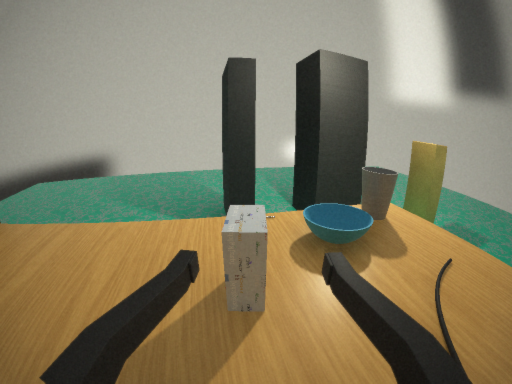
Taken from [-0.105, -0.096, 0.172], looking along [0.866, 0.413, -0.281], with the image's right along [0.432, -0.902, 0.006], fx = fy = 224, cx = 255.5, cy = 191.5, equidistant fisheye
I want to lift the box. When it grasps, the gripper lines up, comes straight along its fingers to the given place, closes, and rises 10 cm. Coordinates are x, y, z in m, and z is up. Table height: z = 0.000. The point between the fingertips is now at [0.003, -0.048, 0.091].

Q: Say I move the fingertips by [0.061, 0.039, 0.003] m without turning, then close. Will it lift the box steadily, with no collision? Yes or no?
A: Yes
